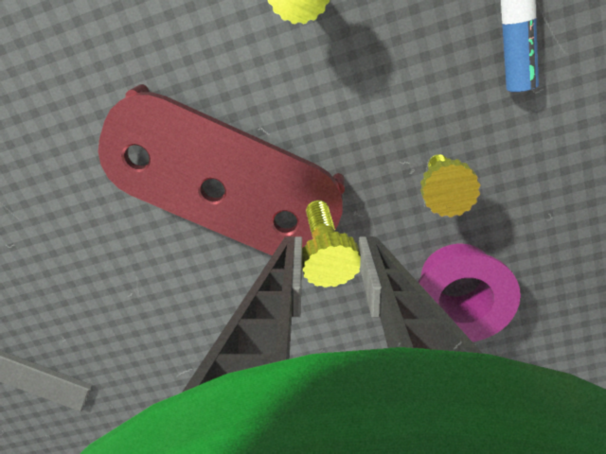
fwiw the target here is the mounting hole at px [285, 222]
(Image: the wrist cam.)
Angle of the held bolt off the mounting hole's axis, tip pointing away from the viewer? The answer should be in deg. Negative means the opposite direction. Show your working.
Tip at (316, 208)
20 mm back along its center line: (327, 248)
If it were straight, that would be at (314, 233)
The difference has a component of 14.3 px away from the viewer
At about 2.74 px/mm, that's 14.3 / 2.74 = 5.2 mm
Its back end leans asin(5.2 / 20) = 15° that way, so its tip points toward the viewer
Answer: -15
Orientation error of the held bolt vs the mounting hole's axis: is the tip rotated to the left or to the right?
left
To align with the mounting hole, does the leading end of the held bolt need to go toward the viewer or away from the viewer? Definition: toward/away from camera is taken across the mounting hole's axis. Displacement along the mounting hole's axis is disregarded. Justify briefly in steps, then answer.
Tip at (316, 208), mounting hole at (285, 222)
Gap along the axis ≈ 9.2 mm
Pushed straight in, it lands at (318, 198)
Its miss has a component of 29.7 px toward the viewer
Scale that way ≈ 2.43 px/mm
Offset = 29.7 / 2.43 = 12.2 mm
Answer: away
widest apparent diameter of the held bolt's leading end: 22 px
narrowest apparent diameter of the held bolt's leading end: 16 px
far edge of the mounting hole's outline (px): (283, 233)
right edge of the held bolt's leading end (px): (327, 208)
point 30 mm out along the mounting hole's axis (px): (276, 261)
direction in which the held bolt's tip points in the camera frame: [-0.16, -0.67, 0.72]
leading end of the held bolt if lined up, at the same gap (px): (282, 233)
